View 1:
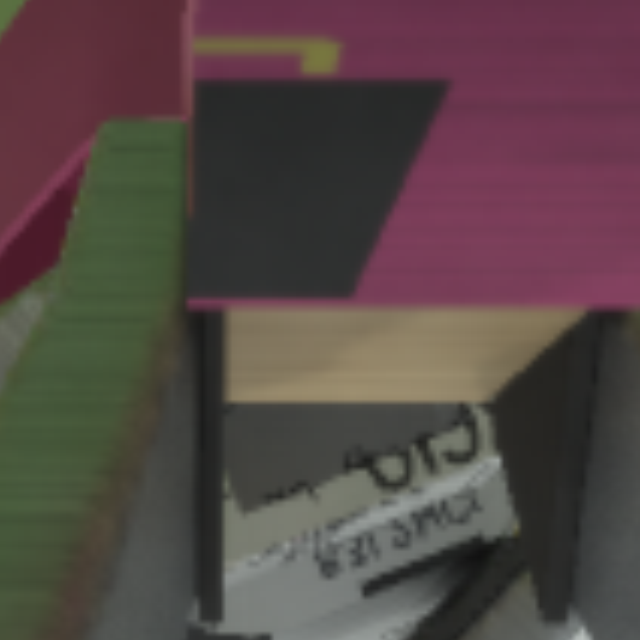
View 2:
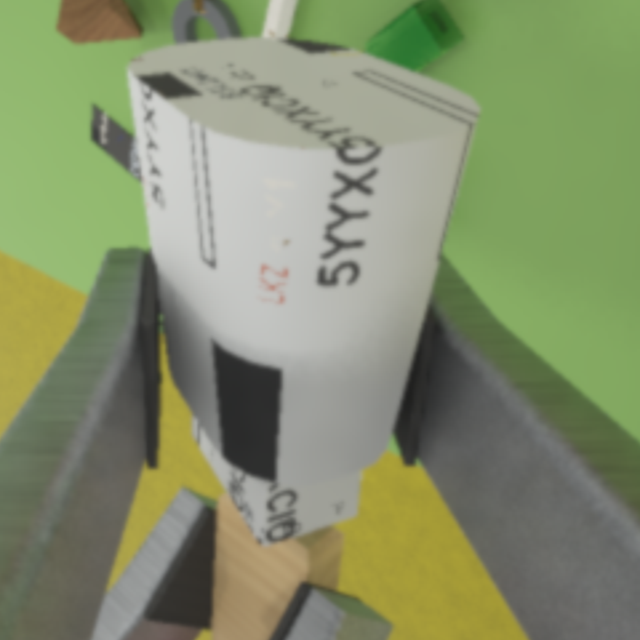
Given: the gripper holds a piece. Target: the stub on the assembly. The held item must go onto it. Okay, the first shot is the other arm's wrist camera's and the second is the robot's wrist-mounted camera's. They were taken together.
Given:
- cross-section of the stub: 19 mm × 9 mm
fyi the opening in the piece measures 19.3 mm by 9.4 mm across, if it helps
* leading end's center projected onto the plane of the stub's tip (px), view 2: (265, 519)
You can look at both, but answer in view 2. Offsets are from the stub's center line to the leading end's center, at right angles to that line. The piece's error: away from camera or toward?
Toward the camera.
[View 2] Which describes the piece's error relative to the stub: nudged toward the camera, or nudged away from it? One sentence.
It's nudged toward the camera.
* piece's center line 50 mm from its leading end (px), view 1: (294, 500)
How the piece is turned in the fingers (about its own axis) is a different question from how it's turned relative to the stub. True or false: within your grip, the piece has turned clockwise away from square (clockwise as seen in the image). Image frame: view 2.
False
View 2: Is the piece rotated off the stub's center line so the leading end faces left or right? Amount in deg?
right, 1.4°
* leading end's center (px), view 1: (336, 409)
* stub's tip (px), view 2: (280, 509)
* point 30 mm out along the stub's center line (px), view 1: (314, 401)
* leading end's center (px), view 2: (269, 471)
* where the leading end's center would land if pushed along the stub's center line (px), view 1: (347, 390)
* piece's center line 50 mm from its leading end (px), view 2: (283, 167)
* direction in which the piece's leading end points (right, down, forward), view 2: [0.01, 0.91, 0.42]
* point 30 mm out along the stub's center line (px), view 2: (294, 349)
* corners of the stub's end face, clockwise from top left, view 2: (229, 491), (256, 473), (334, 527), (307, 549)
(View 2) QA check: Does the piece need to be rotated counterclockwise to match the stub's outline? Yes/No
Yes
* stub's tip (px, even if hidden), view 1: (345, 341)
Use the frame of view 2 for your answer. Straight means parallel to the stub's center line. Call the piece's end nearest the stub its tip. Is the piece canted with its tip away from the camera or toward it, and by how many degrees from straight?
Tip away from the camera, 2.1°
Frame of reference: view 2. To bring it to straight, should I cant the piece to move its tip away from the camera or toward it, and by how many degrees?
Tip toward the camera, 2.1°
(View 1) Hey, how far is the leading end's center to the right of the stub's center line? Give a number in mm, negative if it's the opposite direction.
0
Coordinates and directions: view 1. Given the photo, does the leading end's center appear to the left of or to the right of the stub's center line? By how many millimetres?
0 mm
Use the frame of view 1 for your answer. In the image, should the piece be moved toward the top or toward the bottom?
Top
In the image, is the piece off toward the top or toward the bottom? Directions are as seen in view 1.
Bottom
